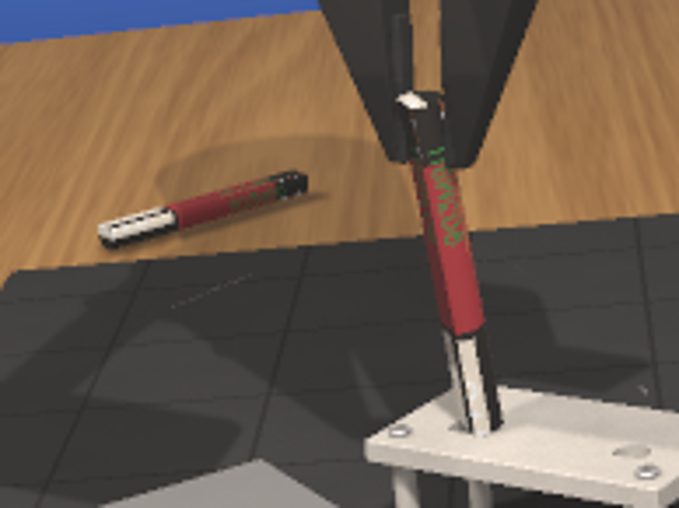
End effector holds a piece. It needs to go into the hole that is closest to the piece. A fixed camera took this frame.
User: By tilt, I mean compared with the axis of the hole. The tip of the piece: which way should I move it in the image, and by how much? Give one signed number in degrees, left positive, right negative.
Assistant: 5°

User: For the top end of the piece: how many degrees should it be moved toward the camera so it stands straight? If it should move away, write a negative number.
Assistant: -6°

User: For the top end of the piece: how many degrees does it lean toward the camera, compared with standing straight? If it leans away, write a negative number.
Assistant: +6°

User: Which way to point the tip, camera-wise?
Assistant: Toward the camera.

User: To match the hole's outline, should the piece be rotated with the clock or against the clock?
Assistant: against

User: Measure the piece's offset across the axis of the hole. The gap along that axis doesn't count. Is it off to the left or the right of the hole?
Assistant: right

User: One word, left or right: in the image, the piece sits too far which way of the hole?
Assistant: right
